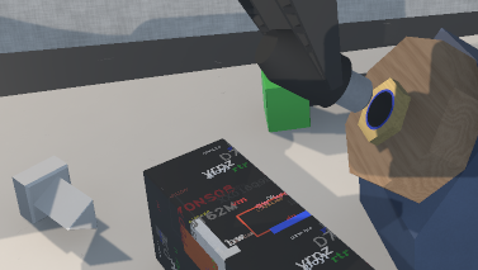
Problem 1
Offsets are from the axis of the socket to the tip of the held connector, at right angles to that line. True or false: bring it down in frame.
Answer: True

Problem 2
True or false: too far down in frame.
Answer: False

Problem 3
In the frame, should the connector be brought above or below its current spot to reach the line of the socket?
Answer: Below
